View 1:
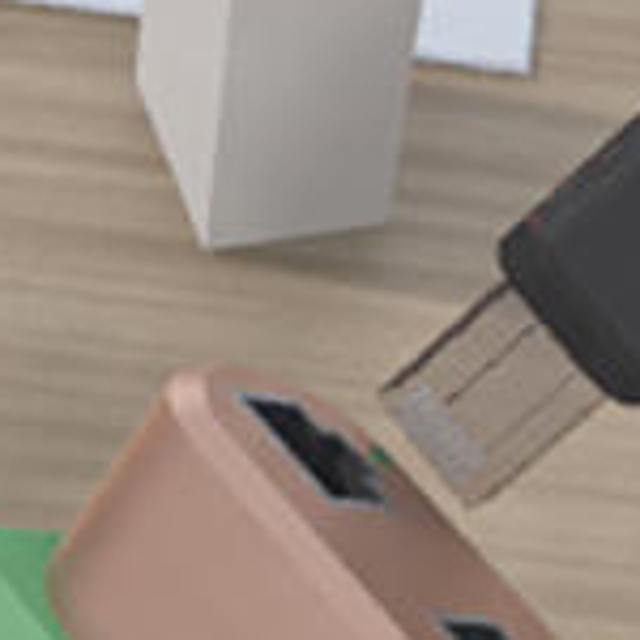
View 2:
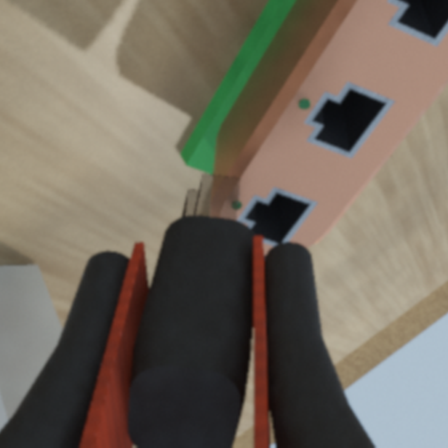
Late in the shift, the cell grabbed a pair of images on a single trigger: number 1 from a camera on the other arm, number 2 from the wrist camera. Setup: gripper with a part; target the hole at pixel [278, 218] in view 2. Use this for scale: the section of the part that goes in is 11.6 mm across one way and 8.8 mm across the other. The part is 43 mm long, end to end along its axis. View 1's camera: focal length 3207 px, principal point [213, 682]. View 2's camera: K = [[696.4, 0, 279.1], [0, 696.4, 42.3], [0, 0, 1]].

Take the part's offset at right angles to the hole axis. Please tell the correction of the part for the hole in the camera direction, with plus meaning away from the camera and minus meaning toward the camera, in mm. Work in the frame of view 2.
+6.1 mm

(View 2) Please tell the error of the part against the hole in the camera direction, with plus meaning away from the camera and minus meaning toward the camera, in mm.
-6.1 mm

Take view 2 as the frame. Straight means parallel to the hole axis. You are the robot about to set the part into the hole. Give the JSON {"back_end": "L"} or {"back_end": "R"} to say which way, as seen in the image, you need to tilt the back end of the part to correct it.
{"back_end": "R"}

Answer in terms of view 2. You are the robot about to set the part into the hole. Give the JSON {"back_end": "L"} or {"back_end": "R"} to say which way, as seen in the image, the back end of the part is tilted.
{"back_end": "L"}

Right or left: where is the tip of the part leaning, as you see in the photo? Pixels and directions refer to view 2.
right

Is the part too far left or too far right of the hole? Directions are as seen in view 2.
left

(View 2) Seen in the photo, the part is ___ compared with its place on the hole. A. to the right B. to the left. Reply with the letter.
B

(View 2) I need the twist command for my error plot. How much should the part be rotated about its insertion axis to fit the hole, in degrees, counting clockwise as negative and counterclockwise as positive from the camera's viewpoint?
-20°

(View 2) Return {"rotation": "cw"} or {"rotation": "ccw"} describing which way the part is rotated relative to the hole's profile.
{"rotation": "ccw"}

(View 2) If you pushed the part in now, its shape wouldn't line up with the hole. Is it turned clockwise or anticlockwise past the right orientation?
It's turned anticlockwise past it.

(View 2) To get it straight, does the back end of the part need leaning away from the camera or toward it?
Away from the camera
